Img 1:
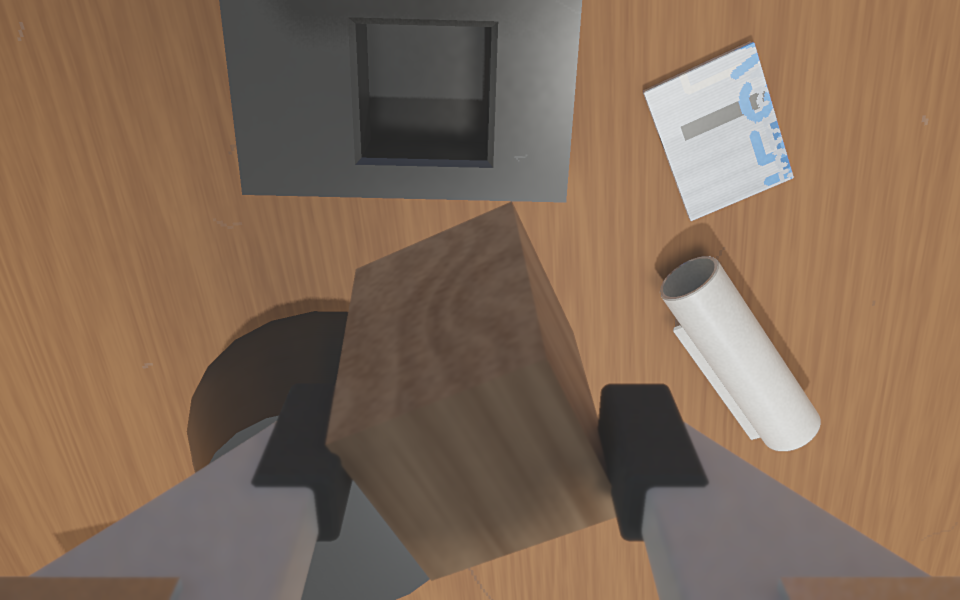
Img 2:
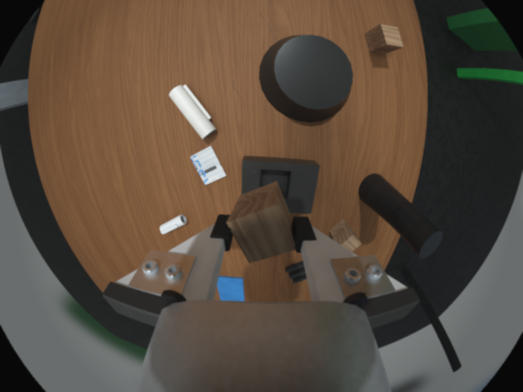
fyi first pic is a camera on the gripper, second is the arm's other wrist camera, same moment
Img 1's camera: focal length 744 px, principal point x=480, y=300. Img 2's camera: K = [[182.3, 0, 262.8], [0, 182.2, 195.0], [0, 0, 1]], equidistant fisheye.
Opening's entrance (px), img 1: x=423, y=95
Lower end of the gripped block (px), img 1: x=468, y=301
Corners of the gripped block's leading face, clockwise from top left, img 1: x=355, y=269, x=511, y=201, x=573, y=332, x=431, y=388
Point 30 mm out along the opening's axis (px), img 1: x=411, y=132
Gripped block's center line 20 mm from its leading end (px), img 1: x=476, y=405
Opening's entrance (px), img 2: x=275, y=185
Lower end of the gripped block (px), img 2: x=265, y=205
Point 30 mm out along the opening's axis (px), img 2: x=277, y=201
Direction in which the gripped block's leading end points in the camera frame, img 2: [0.05, -0.33, 0.94]
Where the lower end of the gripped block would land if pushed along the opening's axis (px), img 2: x=265, y=169
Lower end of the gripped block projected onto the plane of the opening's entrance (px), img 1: x=471, y=165
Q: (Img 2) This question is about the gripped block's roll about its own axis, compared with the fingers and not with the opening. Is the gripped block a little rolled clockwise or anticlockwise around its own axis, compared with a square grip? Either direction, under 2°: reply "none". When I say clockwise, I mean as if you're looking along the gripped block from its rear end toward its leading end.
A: Anticlockwise
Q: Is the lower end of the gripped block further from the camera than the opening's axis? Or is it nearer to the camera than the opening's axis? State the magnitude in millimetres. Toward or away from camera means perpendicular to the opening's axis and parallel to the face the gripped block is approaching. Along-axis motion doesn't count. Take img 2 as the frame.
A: 14.9 mm nearer
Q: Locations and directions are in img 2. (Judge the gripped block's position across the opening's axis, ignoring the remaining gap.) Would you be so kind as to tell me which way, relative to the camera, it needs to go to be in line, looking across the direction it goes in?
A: Away from the camera
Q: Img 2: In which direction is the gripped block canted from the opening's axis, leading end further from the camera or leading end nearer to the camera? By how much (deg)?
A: 7° further
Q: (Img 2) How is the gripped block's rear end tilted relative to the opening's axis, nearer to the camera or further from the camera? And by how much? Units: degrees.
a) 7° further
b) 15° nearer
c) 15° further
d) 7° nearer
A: d
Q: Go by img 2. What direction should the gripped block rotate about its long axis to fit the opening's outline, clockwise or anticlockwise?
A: Clockwise
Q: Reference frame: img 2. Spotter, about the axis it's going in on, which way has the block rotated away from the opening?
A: Counterclockwise
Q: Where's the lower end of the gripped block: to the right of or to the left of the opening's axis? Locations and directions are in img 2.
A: Left
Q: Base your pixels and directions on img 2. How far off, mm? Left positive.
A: 7.3 mm
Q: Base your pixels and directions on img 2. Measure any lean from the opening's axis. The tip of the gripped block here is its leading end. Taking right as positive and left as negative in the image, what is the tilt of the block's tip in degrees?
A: 2°
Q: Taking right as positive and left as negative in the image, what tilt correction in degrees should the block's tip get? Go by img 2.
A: -2°
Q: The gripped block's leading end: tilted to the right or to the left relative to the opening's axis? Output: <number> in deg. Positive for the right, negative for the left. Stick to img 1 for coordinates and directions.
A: -3
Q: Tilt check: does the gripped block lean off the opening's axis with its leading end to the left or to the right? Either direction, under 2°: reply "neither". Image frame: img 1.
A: Left
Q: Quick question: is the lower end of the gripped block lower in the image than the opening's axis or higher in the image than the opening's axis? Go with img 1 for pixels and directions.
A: Lower
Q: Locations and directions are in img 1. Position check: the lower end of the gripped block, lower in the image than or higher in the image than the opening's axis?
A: Lower
